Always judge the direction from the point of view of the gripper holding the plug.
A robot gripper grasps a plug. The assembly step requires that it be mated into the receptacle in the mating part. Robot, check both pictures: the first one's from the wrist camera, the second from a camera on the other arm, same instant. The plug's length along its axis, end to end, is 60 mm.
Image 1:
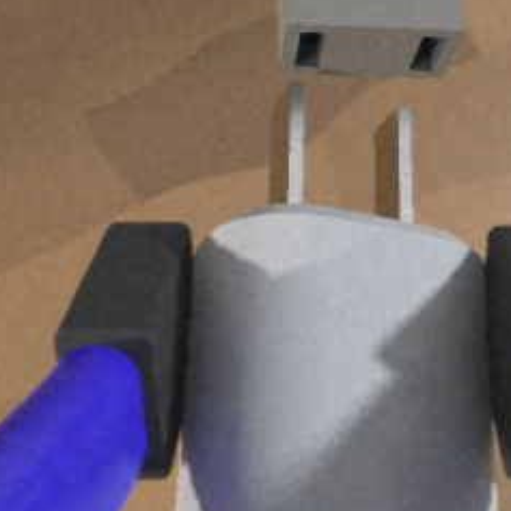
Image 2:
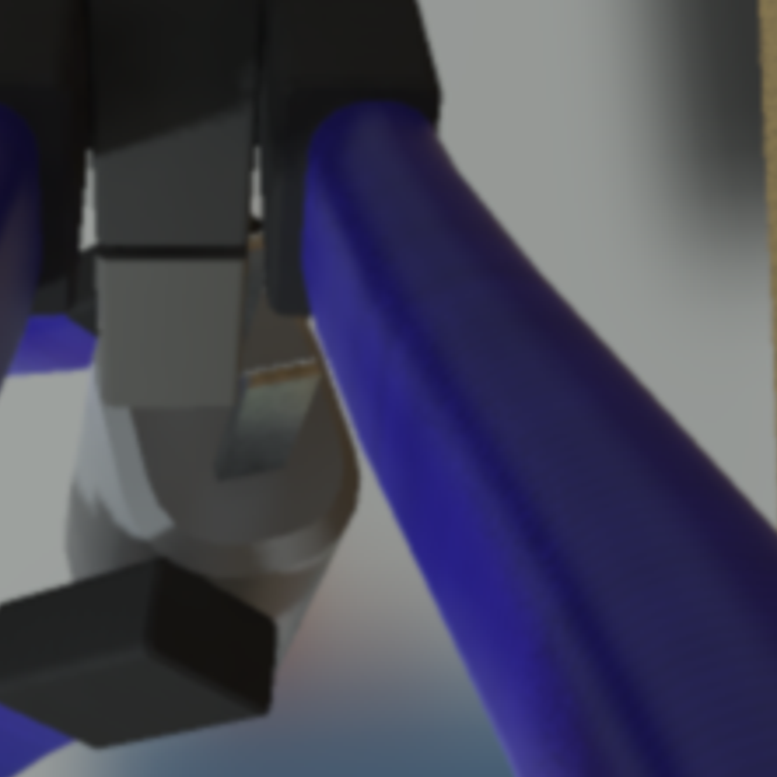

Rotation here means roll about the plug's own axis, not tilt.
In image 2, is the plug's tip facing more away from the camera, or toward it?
Toward
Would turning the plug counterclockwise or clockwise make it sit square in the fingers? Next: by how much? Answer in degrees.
23 degrees counterclockwise
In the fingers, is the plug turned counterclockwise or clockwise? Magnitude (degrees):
23 degrees clockwise
